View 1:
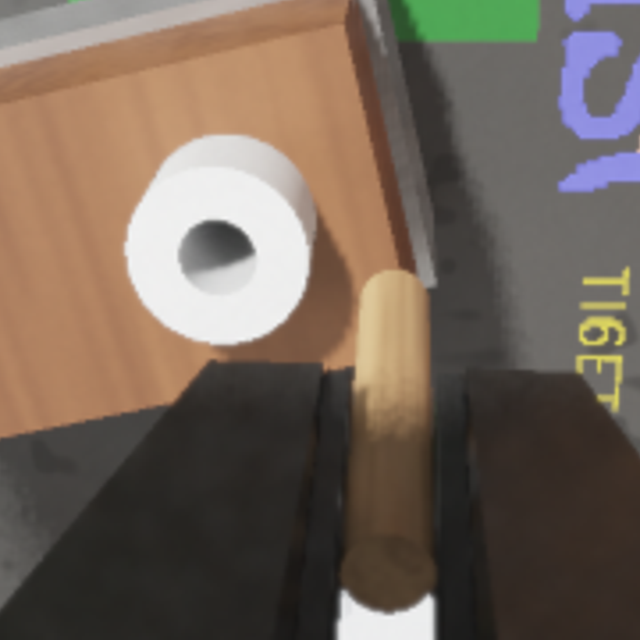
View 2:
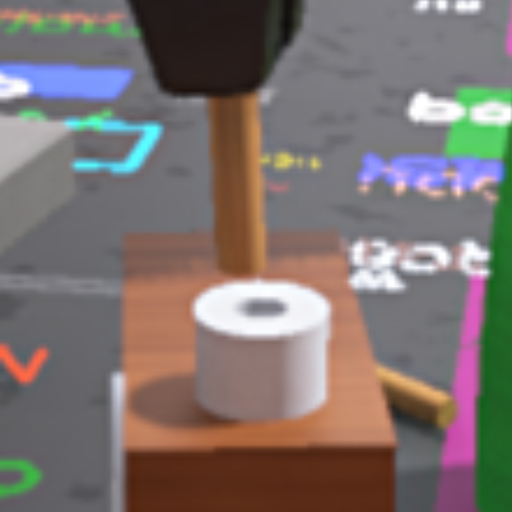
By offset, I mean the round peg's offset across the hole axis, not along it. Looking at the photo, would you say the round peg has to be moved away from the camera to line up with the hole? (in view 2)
Yes
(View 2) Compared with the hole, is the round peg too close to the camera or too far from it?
Too close
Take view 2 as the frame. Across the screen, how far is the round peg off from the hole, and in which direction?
1.8 mm to the left
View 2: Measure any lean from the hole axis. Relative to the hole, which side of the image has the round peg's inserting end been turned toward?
Right
